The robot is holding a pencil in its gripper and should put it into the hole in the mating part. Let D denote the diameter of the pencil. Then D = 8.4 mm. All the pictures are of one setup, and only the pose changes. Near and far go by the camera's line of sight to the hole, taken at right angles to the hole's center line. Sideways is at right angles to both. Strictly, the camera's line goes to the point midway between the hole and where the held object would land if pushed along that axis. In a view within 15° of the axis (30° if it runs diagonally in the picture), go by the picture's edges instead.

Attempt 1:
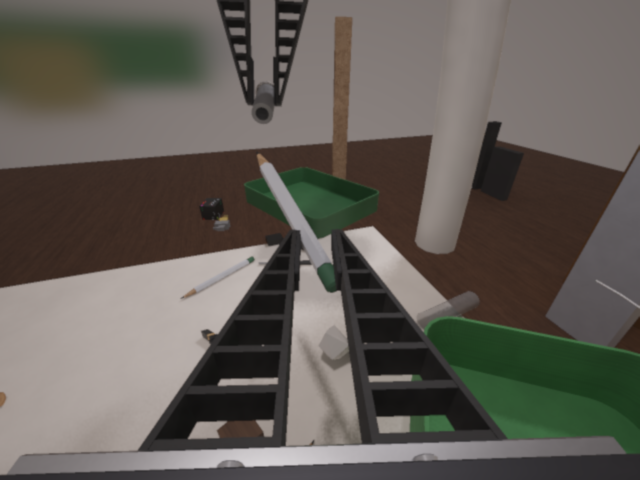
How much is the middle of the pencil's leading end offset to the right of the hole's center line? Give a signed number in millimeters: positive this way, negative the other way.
2.0

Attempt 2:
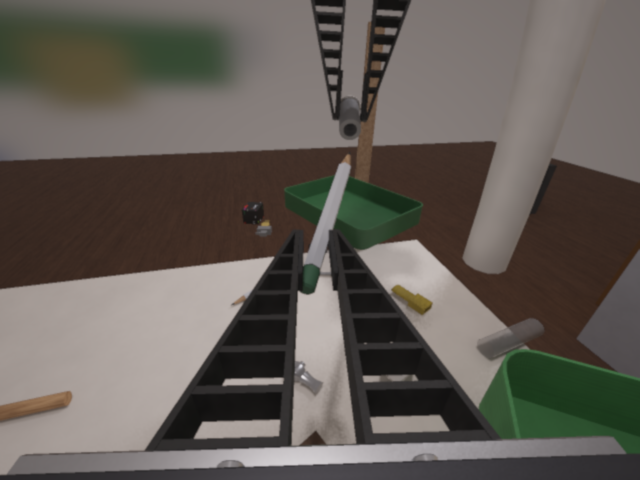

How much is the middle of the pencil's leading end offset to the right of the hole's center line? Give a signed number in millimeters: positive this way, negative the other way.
-1.1

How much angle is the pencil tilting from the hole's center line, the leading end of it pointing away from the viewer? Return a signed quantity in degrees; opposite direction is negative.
3

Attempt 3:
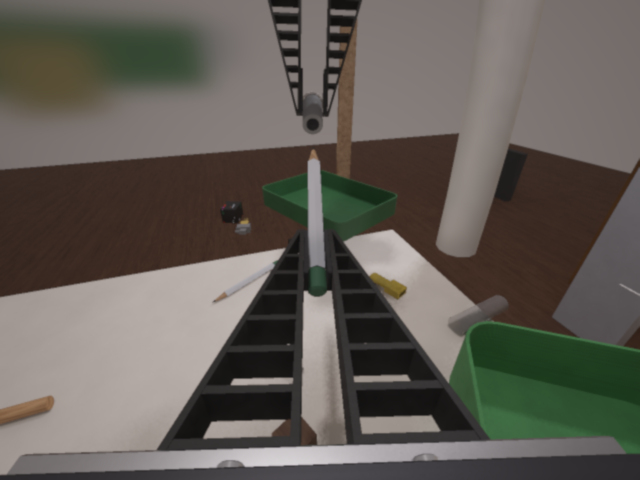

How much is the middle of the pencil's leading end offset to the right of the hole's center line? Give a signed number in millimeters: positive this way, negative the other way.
0.0

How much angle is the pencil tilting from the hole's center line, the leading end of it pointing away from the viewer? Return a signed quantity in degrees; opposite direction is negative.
0

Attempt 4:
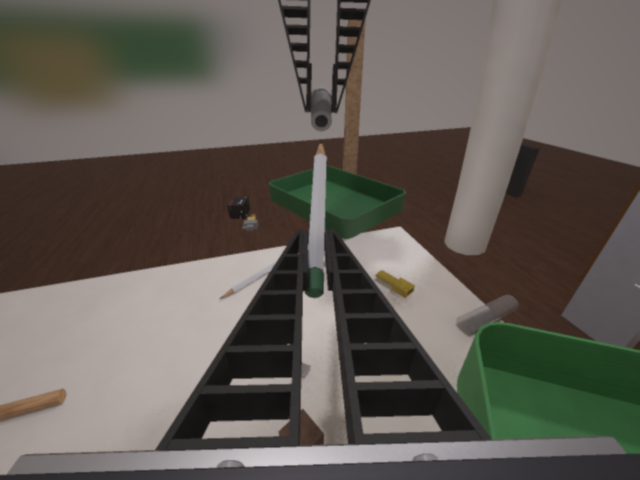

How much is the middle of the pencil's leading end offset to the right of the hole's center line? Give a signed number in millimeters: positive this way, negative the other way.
-0.5

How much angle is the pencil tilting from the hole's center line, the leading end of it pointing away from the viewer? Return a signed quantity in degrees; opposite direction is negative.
-2

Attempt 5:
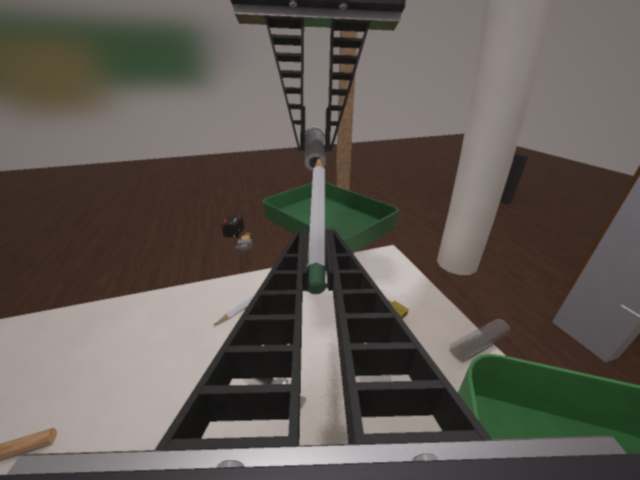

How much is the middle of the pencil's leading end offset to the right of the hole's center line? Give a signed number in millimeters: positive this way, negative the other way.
3.1

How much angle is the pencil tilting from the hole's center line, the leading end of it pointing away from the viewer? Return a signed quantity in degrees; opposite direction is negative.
5

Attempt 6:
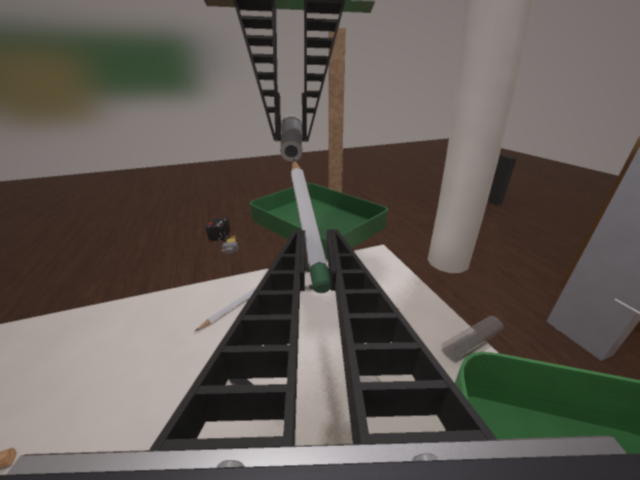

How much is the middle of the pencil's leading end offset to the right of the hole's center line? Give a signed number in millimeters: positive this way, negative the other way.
1.9

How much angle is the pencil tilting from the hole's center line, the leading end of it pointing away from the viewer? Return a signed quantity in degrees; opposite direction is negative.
5

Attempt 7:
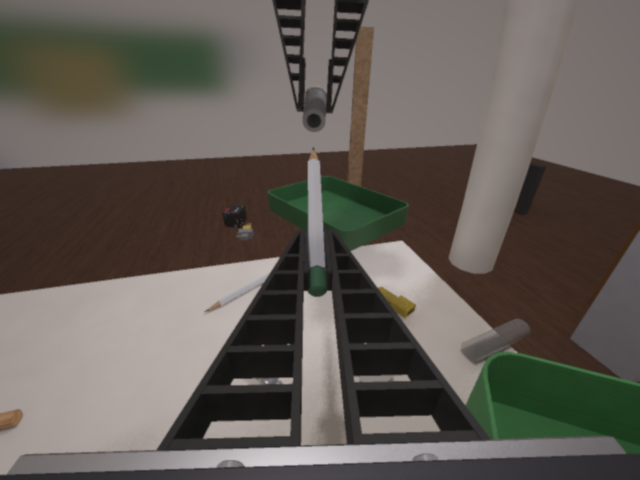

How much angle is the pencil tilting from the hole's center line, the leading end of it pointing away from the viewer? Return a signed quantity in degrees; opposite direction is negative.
-1

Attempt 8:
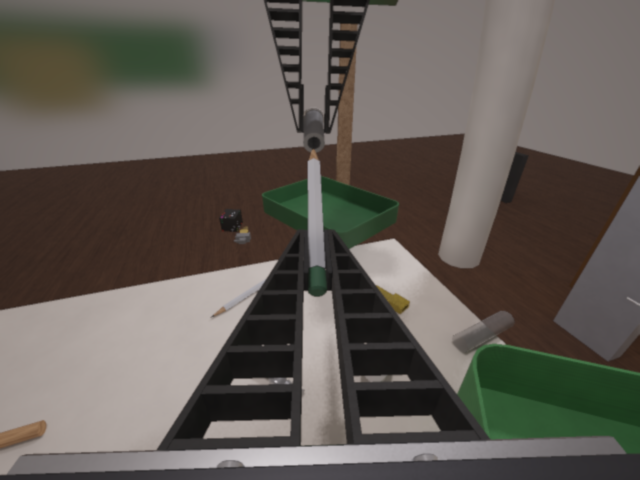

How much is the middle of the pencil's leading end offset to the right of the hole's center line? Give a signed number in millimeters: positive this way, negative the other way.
-0.6

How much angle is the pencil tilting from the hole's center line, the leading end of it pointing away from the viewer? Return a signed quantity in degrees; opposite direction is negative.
0
